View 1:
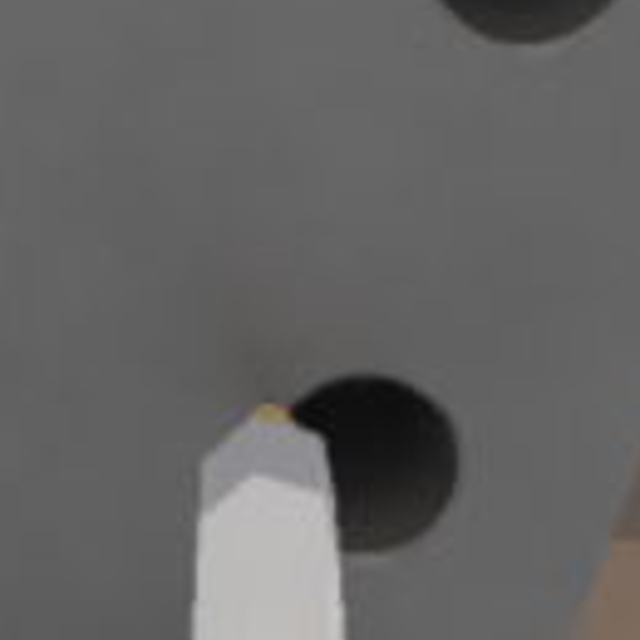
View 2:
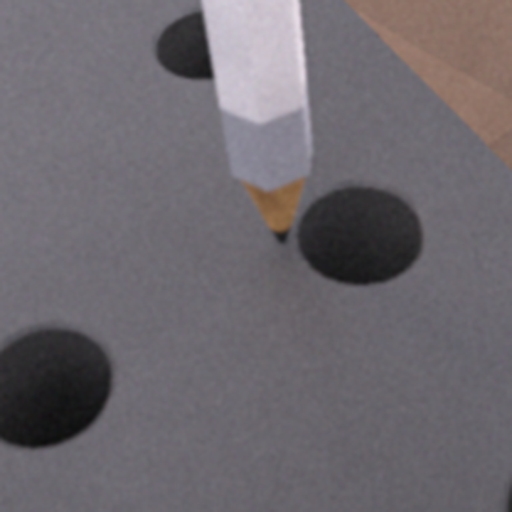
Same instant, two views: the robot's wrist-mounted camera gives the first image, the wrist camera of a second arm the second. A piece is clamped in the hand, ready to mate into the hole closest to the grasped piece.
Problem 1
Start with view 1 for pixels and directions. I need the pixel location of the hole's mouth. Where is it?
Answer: (363, 471)
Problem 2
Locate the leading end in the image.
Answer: (268, 405)
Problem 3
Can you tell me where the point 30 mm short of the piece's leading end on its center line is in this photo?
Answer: (269, 616)
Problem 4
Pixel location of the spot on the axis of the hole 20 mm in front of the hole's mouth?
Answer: (376, 616)
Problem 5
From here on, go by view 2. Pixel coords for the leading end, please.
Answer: (282, 241)
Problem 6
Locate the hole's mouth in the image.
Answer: (359, 230)
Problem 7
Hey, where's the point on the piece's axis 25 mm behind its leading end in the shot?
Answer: (257, 51)
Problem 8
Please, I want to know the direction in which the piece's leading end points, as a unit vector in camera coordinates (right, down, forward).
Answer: [0.12, 0.72, 0.68]
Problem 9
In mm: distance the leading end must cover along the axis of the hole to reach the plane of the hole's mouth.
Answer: 0 mm
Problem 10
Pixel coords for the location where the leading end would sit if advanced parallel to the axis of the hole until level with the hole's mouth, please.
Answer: (282, 242)
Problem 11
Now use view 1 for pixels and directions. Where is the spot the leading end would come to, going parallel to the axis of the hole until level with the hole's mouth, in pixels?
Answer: (268, 404)
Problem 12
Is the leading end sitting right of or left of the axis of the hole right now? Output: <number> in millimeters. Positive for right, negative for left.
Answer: -6
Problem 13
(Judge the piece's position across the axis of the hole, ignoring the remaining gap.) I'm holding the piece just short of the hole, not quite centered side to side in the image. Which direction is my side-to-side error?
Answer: Leftward.
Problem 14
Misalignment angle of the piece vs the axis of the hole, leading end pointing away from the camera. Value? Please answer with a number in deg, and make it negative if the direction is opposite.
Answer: 2
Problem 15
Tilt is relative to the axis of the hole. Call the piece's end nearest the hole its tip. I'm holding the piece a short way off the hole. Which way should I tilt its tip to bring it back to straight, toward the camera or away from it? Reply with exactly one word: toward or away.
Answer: toward
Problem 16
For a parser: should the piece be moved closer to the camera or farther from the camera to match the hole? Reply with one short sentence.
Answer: It should be moved farther from the camera.
